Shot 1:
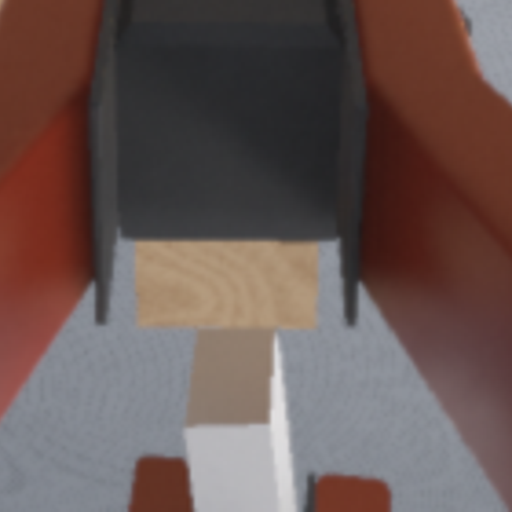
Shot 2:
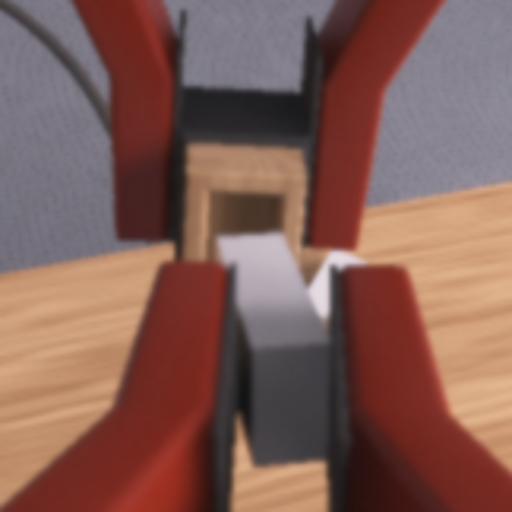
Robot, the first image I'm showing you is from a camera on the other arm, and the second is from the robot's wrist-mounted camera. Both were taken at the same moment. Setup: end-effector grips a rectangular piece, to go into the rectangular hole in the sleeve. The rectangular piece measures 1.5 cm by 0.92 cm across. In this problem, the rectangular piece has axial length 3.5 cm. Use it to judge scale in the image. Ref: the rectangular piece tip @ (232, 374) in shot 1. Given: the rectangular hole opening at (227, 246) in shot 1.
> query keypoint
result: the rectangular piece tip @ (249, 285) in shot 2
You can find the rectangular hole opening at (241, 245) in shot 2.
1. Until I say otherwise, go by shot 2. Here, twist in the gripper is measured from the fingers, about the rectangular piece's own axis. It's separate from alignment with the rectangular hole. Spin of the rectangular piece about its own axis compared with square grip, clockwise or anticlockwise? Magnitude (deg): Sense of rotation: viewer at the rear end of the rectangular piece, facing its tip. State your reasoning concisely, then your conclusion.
Across its tip, its midline runs from (217, 287) to (281, 283)
Square in the fingers, that would run from (217, 287) to (281, 284)
So it's rolled about 1° anticlockwise
Final answer: Anticlockwise, 1°
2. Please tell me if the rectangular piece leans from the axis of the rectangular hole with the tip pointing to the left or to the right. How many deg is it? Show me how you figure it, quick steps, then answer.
Tip at (249, 285)
30 mm back along its center line: (284, 386)
If it were straight, that would be at (256, 406)
The difference has a component of 29.3 px to the right
At about 8.41 px/mm, that's 29.3 / 8.41 = 3.5 mm
Its rear end leans asin(3.5 / 30) = 7° that way, so its tip points to the left
Final answer: Left, 7°
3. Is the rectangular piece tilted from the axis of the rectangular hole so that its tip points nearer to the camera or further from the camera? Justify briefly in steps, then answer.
If it were straight, the rectangular piece would be seen about 28° from end-on
It's seen about 24° from end-on
Its rear end leans 28 - 24 = 4° nearer to the camera, so its tip points further from the camera
Final answer: Further
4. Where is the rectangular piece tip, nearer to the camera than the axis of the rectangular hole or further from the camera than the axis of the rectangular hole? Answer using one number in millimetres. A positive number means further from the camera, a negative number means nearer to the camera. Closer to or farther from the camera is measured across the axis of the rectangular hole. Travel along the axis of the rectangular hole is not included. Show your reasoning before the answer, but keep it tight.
Shot 2: tip at (249, 285), rectangular hole at (241, 245)
Shot 1: tip at (232, 374), rectangular hole at (227, 246)
Let g be the gap along the axis, d the offset away from shot 2's camera, and s the offset to the right in shot 2
s ≈ 0.8 mm
In shot 2 it looks 5.6 mm out along the axis: 0.44 g + 0.9 d = 5.6
In shot 1 it looks 13.1 mm out along the axis: 0.75 g - 0.66 d + 0.07 s = 13.1
Solving: g = 16.0 mm, d = -1.6 mm
Final answer: -1.6
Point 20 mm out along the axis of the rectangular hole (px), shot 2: (244, 310)
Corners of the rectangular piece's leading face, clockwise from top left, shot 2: (216, 237), (281, 233), (281, 333), (217, 337)
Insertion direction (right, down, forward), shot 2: [-0.05, -0.31, 0.95]
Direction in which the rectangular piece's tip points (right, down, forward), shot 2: [-0.16, -0.23, 0.96]
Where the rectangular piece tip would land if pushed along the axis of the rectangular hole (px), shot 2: (246, 235)
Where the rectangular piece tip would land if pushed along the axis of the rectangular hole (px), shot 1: (233, 258)
